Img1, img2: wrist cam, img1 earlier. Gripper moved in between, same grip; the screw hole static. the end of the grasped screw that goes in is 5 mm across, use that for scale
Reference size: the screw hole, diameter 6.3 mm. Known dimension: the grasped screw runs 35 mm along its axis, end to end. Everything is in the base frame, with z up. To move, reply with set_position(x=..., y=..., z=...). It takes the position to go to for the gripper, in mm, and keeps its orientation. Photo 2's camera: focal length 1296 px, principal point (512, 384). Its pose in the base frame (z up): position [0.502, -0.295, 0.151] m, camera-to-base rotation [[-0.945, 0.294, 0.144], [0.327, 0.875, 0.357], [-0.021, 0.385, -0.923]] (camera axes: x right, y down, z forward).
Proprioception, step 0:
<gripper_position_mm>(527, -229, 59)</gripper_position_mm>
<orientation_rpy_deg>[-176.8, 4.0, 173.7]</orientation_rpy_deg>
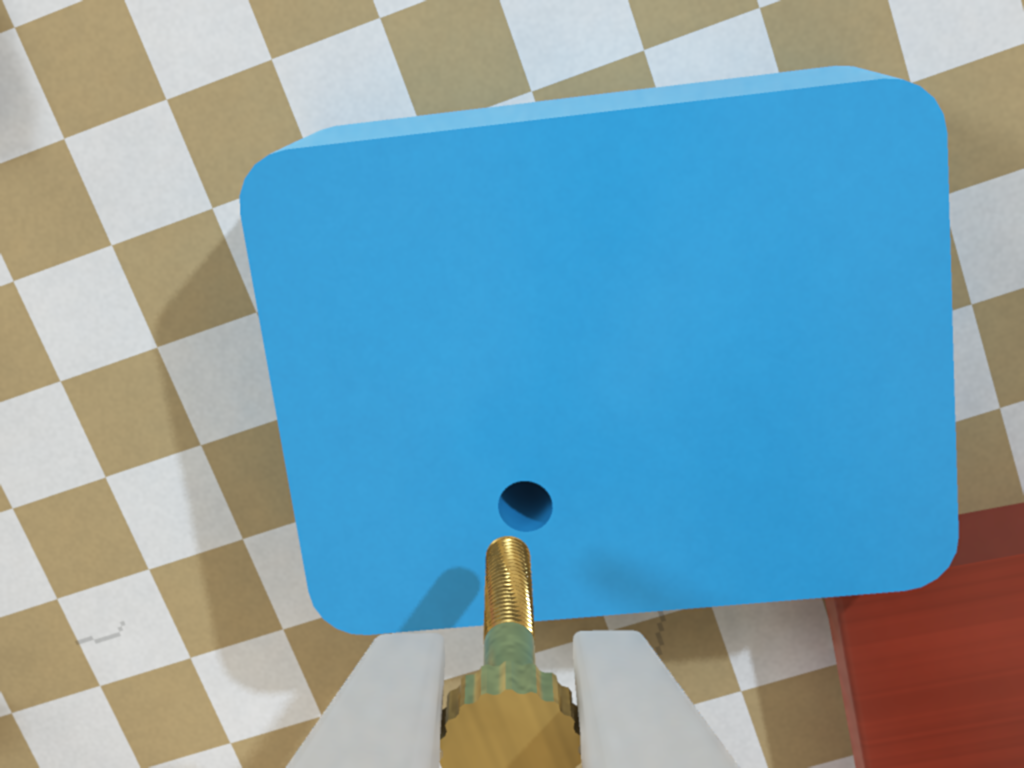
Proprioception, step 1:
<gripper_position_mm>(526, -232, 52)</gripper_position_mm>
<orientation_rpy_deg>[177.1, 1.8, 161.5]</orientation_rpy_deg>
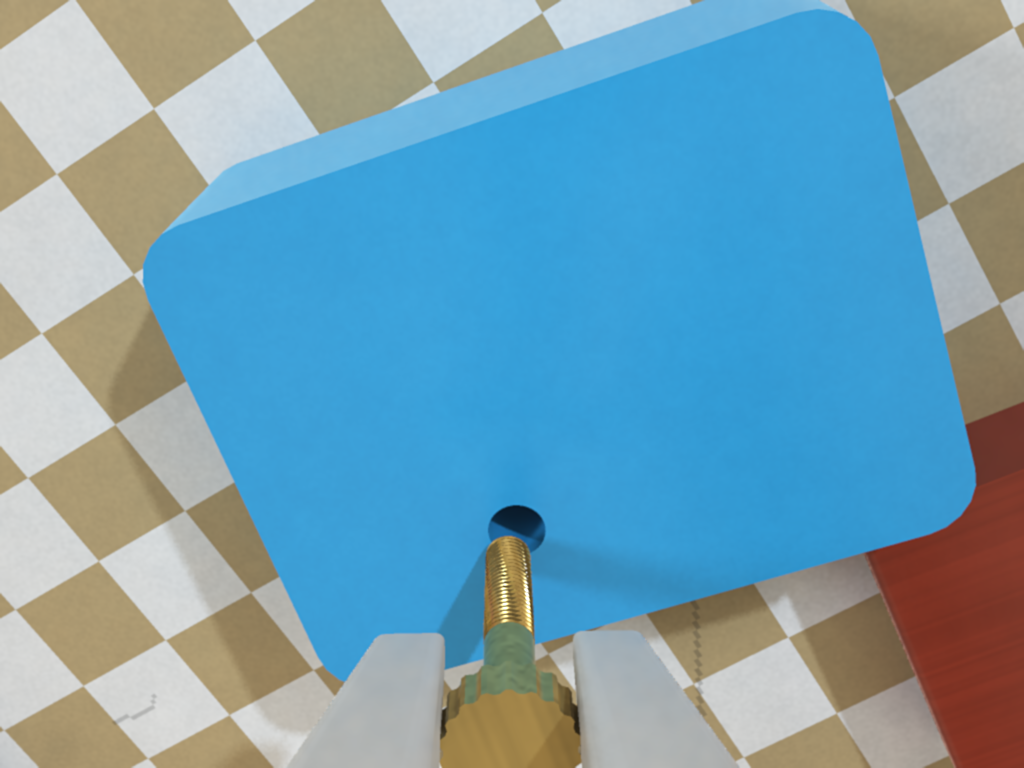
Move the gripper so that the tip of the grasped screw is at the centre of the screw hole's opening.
set_position(x=524, y=-234, z=51)

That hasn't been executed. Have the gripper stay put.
set_position(x=526, y=-232, z=52)

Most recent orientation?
[177.1, 1.8, 161.5]

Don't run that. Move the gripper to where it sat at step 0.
set_position(x=527, y=-229, z=59)
